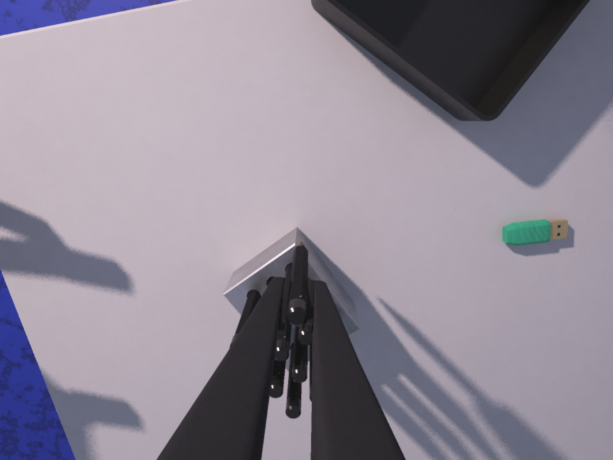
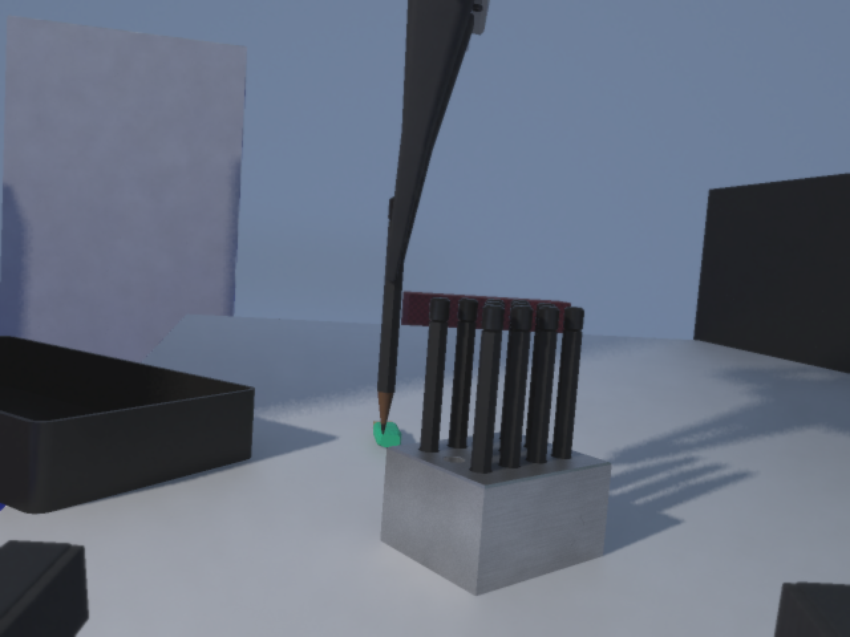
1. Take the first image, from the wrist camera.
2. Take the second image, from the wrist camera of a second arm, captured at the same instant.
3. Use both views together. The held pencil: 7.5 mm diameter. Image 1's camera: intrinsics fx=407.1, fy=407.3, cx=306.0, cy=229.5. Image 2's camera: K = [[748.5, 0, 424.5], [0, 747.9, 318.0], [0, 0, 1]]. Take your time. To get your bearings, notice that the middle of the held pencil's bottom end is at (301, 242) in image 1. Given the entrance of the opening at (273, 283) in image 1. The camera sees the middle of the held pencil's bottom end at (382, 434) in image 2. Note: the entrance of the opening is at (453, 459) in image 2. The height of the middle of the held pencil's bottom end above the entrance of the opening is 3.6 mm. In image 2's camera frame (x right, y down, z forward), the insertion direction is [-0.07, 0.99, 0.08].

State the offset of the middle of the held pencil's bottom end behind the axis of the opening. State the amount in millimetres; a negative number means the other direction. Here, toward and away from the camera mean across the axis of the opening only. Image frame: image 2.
+15.3
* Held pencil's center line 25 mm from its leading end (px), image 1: (300, 256)
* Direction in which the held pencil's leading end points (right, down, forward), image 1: [0.01, -0.26, 0.96]
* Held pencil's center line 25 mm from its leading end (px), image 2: (387, 369)
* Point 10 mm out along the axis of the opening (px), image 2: (455, 432)
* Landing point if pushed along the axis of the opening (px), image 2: (382, 443)
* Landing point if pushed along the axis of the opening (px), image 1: (301, 240)
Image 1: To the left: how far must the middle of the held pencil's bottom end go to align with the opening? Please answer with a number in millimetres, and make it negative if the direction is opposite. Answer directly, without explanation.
+12.6
